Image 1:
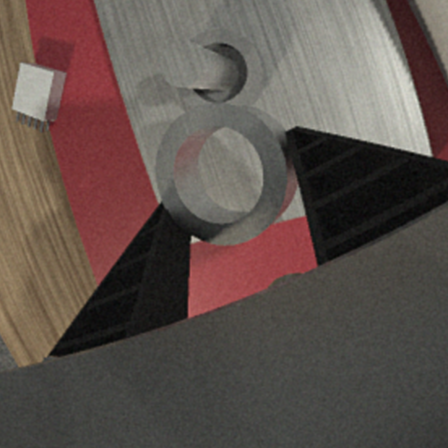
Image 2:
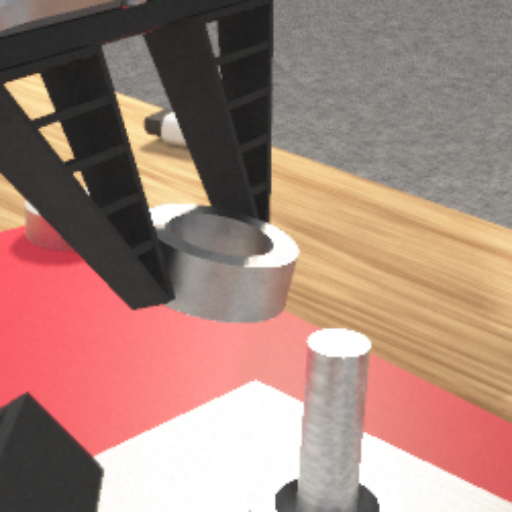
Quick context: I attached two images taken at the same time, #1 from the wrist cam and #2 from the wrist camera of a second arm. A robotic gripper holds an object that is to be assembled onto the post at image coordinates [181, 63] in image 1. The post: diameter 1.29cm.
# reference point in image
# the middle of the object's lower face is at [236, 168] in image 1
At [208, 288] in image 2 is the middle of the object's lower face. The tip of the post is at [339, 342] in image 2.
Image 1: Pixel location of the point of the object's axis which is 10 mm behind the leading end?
[220, 174]
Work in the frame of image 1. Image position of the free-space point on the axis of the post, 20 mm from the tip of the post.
[150, 56]
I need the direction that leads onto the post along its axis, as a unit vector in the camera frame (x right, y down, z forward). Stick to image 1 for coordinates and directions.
[0.23, -0.19, 0.96]
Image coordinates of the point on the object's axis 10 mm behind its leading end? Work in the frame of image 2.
[218, 245]
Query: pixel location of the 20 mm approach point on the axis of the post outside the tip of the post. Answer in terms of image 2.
[346, 251]
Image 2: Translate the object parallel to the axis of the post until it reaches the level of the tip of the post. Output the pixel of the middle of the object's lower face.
[208, 302]
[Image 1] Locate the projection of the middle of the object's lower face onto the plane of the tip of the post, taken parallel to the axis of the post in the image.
[239, 166]
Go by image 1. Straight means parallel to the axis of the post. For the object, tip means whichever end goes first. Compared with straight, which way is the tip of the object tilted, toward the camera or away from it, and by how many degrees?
Toward the camera, 10°
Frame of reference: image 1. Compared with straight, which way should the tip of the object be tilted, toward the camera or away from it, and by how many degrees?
Away from the camera, 10°
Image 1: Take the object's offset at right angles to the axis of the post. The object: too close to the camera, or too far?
Too close
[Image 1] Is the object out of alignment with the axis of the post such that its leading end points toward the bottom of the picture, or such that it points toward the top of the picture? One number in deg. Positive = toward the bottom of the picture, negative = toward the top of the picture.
5
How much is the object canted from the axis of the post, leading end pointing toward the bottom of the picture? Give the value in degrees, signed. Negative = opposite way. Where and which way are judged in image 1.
5
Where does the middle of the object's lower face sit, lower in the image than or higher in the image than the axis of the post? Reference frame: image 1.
lower
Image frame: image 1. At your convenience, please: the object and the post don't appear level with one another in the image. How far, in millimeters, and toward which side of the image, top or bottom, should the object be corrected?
Toward the top, 29.8 mm
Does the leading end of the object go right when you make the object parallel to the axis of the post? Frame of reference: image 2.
yes
